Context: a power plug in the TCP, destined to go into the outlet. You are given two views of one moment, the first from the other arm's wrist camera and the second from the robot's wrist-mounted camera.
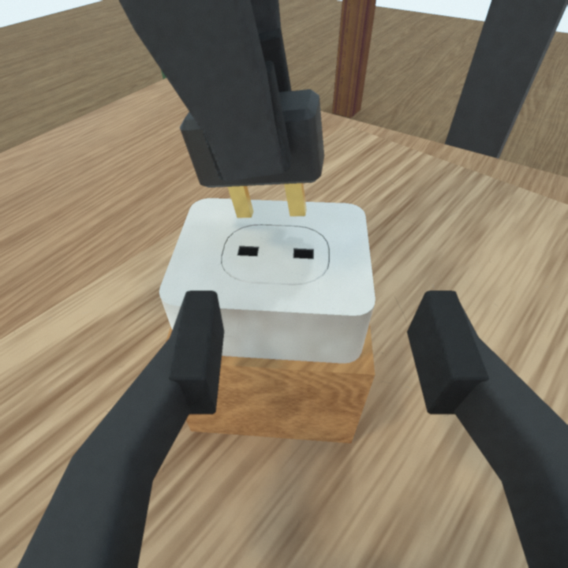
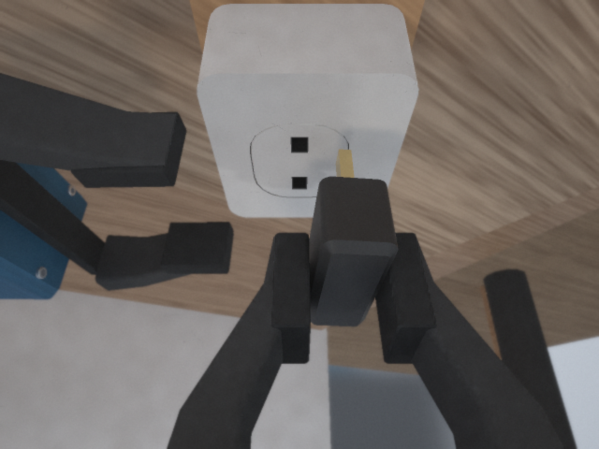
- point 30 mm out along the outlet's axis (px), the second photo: (299, 239)
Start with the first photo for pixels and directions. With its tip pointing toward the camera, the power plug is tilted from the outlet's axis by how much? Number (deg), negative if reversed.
0.7
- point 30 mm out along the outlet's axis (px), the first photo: (274, 187)
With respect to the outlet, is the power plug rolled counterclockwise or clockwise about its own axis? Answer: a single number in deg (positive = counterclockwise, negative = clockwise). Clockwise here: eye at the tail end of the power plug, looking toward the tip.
-4.9
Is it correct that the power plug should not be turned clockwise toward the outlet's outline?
Yes
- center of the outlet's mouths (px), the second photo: (299, 165)
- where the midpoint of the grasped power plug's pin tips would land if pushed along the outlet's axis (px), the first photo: (272, 230)
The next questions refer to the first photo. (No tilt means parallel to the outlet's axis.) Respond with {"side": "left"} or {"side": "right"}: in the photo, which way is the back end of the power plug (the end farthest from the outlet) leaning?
{"side": "left"}
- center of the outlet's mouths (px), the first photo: (275, 252)
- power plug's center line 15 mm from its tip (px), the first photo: (264, 183)
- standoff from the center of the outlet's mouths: 8.2 mm
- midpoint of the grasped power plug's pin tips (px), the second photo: (337, 179)
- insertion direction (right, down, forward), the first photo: [0.01, 0.67, 0.74]
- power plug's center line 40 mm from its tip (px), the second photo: (345, 281)
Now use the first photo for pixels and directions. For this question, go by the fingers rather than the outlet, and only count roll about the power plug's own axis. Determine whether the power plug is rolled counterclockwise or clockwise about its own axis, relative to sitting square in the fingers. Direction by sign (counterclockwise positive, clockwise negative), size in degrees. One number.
-4.9
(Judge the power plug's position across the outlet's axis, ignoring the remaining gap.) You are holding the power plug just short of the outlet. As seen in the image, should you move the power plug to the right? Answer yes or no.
Yes
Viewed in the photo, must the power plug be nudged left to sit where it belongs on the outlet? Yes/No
No
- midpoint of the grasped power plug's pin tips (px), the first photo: (271, 214)
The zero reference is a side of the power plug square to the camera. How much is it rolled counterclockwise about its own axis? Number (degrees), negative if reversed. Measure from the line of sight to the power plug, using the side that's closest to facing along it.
-17.6
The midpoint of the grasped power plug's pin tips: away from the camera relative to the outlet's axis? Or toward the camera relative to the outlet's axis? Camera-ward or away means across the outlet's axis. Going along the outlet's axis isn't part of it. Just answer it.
away
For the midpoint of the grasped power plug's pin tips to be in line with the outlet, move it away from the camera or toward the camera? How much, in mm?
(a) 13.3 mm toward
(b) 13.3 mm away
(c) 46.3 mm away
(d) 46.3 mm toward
a
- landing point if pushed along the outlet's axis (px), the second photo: (336, 160)
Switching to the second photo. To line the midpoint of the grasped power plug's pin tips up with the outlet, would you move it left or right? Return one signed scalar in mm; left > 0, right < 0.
13.2
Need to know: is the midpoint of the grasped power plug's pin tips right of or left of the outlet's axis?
right
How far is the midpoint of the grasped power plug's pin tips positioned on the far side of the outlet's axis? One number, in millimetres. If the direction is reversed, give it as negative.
-1.9
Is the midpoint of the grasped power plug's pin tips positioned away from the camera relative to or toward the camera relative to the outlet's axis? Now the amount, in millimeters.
toward, 1.9 mm
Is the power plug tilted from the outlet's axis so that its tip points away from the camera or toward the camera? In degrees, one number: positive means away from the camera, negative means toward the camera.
8.7
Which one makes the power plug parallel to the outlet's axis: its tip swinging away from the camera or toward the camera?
toward
